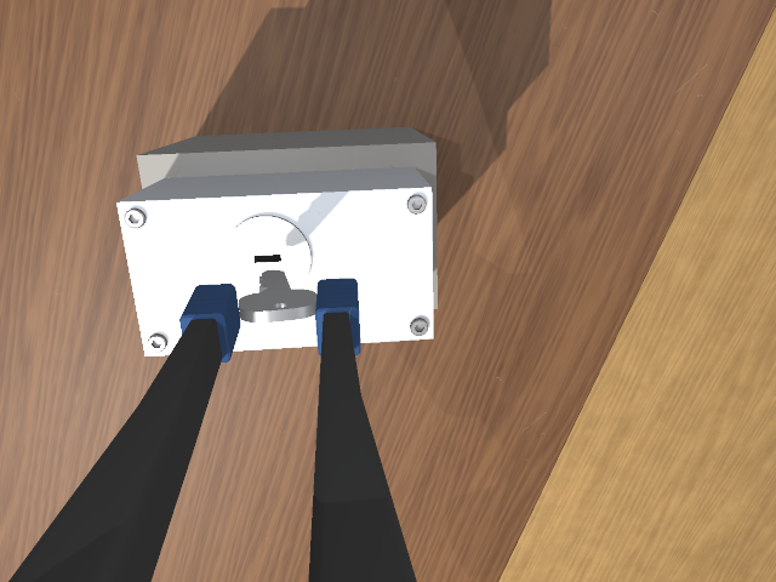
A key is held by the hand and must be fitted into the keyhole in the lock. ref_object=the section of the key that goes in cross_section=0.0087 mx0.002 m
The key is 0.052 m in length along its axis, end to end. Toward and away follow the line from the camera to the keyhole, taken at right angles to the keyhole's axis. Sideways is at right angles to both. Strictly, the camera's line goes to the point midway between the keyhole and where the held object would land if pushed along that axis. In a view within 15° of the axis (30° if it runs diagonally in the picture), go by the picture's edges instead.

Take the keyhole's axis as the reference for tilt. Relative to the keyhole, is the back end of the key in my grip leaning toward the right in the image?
Yes

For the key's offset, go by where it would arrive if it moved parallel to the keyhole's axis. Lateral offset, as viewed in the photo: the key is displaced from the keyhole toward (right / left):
Right

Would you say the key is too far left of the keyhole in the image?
No

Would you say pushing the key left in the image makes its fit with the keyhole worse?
No

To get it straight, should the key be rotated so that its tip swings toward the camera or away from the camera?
Toward the camera

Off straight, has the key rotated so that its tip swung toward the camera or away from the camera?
Away from the camera

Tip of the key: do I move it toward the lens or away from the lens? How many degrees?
Toward the lens, 8.9°

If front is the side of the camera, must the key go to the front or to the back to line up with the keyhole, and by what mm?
To the front, 0.9 mm.

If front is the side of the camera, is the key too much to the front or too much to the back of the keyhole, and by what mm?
Too much to the back, 0.9 mm.
